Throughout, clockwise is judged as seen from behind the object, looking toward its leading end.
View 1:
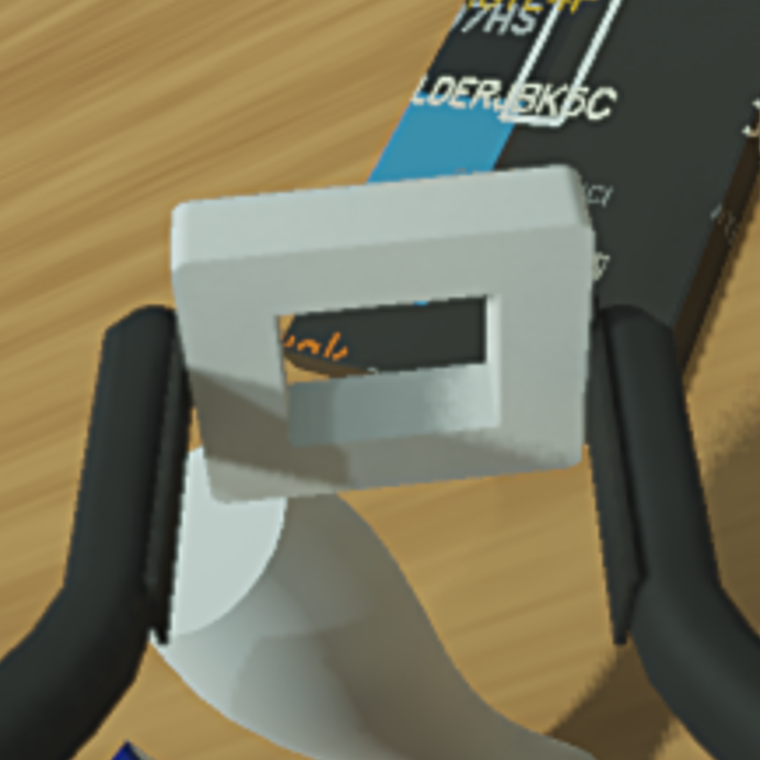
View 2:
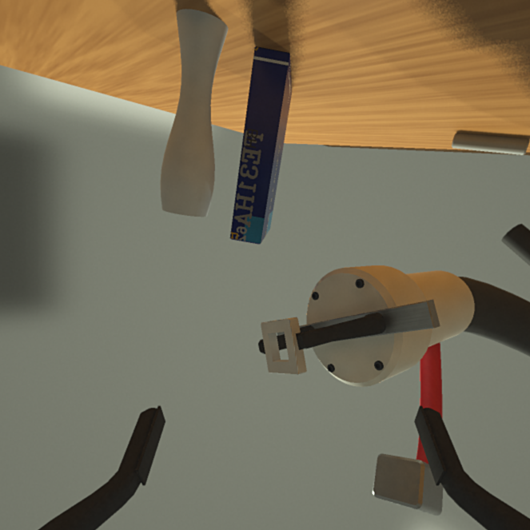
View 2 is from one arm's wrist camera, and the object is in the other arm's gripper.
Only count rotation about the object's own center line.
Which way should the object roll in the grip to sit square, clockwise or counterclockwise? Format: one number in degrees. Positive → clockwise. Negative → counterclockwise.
3
